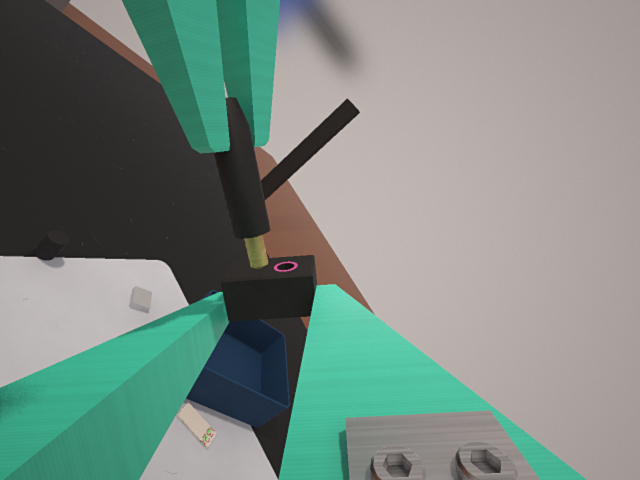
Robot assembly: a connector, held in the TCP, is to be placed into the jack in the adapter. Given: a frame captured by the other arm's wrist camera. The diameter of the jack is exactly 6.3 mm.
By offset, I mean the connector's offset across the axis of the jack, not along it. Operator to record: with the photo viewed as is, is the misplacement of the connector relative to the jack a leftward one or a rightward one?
Leftward
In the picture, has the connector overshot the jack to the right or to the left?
It has overshot to the left.
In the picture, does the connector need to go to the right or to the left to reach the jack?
It needs to go to the right.
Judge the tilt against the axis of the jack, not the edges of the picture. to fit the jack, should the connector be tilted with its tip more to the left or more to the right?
left
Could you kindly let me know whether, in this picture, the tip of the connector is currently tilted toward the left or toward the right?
The tip is tilted toward the right.
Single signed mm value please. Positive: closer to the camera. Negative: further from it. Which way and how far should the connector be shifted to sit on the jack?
-11.1
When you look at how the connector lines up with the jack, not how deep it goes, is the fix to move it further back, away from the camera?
Yes
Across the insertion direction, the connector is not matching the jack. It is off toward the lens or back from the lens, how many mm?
Toward the lens, 11.1 mm.
